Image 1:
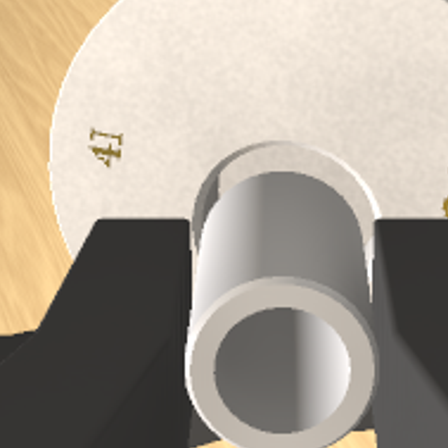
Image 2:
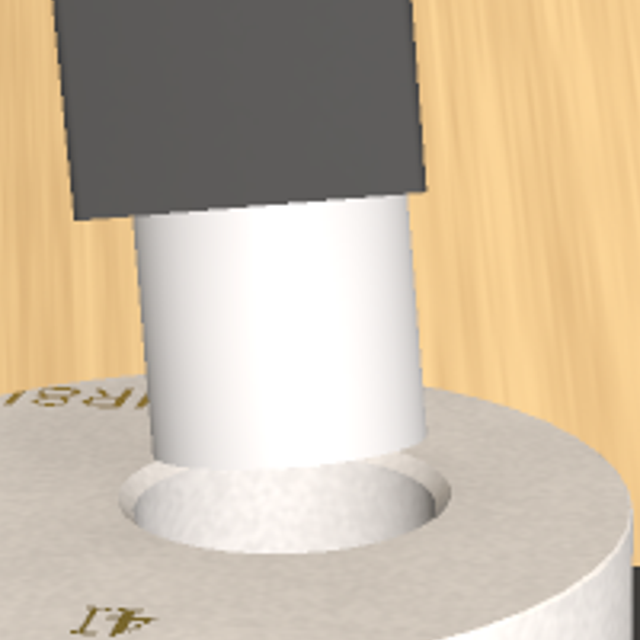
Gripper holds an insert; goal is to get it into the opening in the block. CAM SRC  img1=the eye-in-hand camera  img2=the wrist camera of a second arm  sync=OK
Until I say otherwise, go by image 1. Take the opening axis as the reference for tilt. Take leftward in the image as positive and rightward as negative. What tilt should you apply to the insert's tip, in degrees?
-7.7°
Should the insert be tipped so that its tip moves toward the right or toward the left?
Its tip should move toward the right.
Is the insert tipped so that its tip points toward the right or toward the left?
Its tip points toward the left.
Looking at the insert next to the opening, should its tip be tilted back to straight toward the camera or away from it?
Its tip should be tilted back toward the camera.
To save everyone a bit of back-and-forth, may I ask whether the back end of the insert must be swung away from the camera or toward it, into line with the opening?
Away
